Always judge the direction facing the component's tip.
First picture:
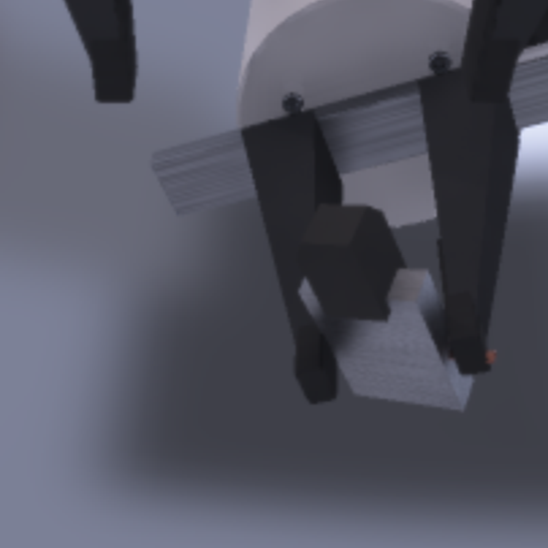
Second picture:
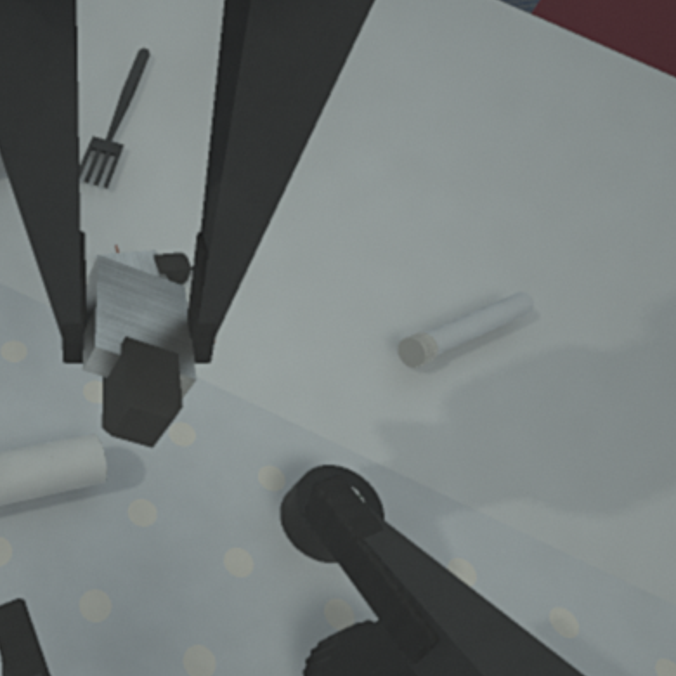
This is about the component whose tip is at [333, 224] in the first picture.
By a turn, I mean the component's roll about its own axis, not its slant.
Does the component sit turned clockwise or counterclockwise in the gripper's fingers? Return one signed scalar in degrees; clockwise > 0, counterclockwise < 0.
22
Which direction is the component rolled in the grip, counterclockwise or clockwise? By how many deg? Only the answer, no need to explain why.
Clockwise, 22 degrees
